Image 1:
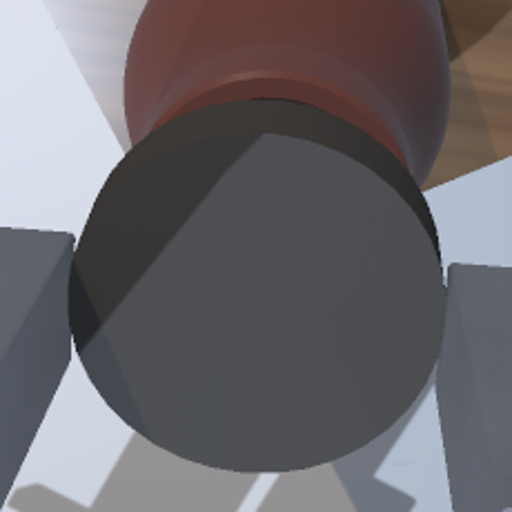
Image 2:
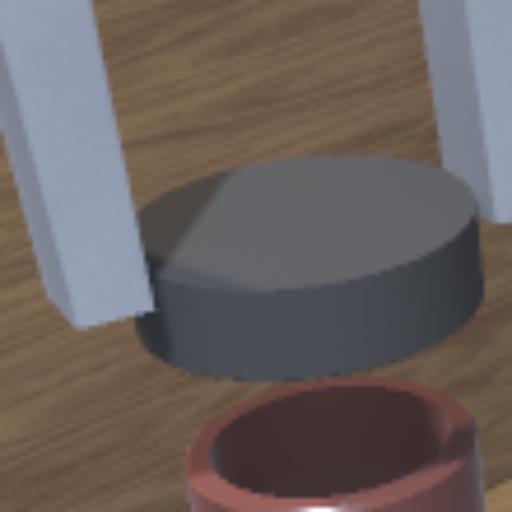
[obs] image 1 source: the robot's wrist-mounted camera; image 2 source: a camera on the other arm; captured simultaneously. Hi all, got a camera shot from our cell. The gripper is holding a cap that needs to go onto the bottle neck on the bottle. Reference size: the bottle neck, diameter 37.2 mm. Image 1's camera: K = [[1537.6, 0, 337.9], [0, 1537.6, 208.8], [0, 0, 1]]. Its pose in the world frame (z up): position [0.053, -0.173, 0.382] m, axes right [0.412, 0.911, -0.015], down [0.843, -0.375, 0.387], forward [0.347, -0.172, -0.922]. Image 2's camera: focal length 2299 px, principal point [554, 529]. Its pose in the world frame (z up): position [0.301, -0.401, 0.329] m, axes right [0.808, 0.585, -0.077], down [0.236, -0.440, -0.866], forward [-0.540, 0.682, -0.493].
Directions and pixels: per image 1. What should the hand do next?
It's lined up and straight, so guide it straight on.
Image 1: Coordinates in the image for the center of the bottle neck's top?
[271, 208]
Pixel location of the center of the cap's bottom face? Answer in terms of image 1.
[262, 268]
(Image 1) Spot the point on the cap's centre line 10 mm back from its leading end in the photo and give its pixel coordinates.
[257, 305]
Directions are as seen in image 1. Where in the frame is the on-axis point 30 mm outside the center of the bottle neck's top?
[256, 311]
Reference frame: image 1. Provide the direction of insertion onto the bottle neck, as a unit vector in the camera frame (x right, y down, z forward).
[0.01, -0.39, 0.92]
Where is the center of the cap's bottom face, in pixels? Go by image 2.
[311, 306]
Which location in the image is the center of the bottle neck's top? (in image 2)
[330, 439]
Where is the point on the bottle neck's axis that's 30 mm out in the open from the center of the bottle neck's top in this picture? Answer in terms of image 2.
[298, 217]
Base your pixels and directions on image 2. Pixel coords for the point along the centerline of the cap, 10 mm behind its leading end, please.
[300, 230]
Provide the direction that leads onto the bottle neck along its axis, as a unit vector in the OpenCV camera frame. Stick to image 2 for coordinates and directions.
[0.08, 0.87, 0.49]
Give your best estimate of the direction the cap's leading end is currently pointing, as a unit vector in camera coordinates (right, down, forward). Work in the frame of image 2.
[0.07, 0.87, 0.49]
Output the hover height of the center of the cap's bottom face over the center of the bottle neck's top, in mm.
18.4 mm
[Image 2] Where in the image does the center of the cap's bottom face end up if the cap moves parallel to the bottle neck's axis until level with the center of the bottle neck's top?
[329, 439]
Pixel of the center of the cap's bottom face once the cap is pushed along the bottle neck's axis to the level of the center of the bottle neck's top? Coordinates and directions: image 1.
[270, 208]
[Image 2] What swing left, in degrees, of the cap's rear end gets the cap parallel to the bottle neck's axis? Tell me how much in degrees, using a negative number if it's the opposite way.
0.2
